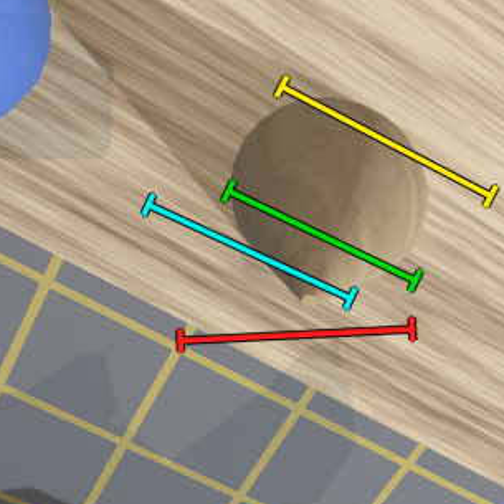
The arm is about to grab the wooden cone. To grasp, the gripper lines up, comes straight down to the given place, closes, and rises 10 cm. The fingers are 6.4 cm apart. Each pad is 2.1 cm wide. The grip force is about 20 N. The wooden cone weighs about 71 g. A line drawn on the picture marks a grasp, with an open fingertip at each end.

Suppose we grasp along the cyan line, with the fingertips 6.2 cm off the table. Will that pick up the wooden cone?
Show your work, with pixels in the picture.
Open fingertips: (148, 204) and (350, 298)
Way in: clear.
The fingers overlap it by 2.4 cm from their tips.
Width at the pads: 2.1 cm
Once gripped, the pads press on it about 20° from head-on.
Weight: about 71 g
Center of mass: (325, 220), 0.2 cm horizontally from the middle of where it's gripped
The pads can hold that.
Answer: Yes.
